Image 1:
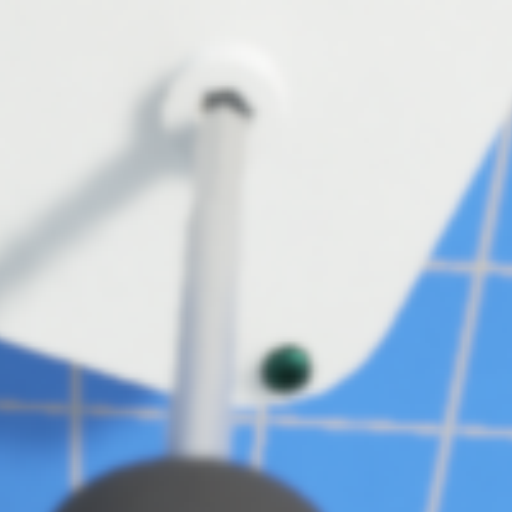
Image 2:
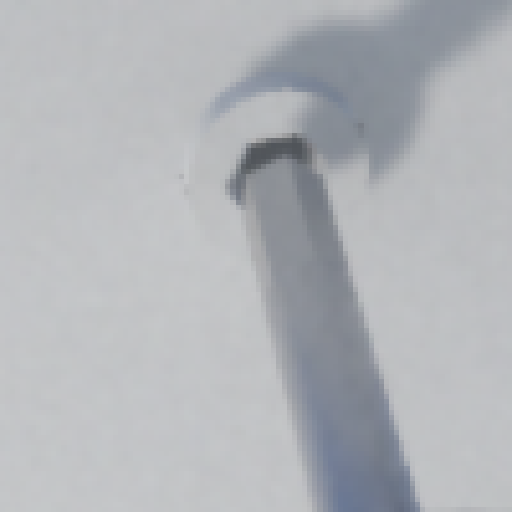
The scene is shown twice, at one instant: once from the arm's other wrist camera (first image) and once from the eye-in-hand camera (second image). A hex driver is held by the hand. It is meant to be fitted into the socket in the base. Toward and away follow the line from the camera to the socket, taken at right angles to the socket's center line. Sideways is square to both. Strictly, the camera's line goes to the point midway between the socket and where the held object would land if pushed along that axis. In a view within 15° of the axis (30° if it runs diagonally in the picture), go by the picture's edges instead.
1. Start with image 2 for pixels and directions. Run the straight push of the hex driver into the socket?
No. Twist the hex driver 18° clockwise, as seen from its back end. Then push it straight in.
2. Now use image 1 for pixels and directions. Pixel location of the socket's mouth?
x=222, y=116
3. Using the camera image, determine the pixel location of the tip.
x=222, y=130
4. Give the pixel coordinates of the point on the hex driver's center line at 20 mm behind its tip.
x=206, y=332
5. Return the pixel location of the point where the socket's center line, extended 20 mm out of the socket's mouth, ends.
x=207, y=316
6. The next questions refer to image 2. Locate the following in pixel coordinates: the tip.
x=281, y=194
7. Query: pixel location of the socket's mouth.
x=277, y=178
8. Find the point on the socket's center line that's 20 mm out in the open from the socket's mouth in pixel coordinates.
x=339, y=408
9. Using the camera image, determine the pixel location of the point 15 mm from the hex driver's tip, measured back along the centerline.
x=326, y=364
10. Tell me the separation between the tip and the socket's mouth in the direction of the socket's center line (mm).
1.5
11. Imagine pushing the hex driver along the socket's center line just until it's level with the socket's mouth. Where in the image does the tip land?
x=277, y=179
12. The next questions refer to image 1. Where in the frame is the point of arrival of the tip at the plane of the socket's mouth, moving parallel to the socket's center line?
x=223, y=116
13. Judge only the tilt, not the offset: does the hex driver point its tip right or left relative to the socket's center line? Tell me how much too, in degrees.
0°
